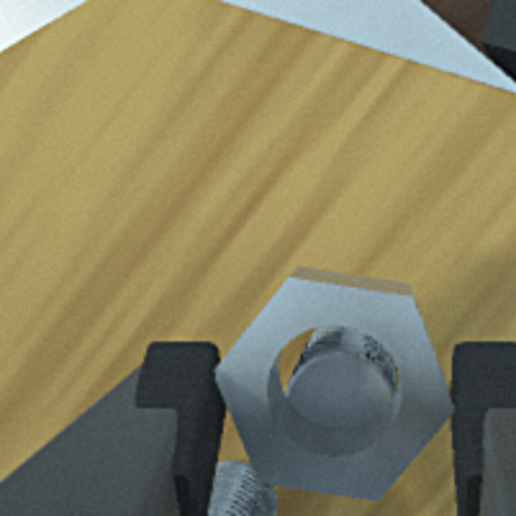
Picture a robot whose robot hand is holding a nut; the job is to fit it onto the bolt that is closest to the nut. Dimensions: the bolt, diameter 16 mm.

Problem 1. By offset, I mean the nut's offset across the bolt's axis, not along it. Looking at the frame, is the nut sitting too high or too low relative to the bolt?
Too high
